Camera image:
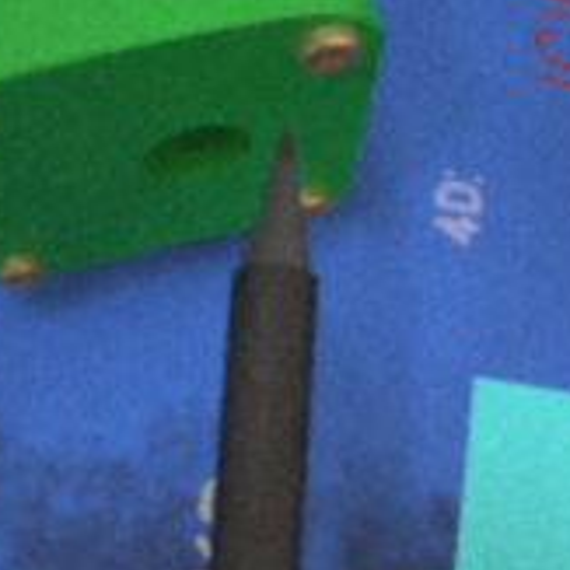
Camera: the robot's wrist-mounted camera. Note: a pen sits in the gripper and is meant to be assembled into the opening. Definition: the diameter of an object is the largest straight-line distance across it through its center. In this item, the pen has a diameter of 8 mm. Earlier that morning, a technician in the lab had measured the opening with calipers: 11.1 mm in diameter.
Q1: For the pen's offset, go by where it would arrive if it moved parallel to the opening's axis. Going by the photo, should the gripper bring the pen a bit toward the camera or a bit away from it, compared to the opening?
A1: A bit away from the camera, 2.6 mm.
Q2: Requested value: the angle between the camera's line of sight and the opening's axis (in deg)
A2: 63°
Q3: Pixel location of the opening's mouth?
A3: (197, 153)
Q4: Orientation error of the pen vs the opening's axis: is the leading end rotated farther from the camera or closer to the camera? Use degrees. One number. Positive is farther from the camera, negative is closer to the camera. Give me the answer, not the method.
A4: 5
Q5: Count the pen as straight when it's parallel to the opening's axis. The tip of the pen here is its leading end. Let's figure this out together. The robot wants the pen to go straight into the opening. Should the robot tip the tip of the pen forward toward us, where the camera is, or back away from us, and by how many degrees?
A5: Forward toward us, 5 degrees.
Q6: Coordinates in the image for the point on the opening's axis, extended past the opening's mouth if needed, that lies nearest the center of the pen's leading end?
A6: (200, 165)
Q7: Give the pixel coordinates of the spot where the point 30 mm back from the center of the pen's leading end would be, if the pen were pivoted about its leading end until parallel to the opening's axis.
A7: (364, 418)
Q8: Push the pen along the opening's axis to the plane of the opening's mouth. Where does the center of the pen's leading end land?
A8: (283, 120)
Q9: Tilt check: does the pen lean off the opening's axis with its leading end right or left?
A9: Right
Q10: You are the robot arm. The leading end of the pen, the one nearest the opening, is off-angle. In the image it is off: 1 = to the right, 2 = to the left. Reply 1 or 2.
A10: 1
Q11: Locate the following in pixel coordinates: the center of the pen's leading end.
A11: (286, 131)
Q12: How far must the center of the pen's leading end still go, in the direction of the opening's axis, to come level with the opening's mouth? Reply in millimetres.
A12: 1.4 mm
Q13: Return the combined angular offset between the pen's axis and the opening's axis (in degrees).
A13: 17°
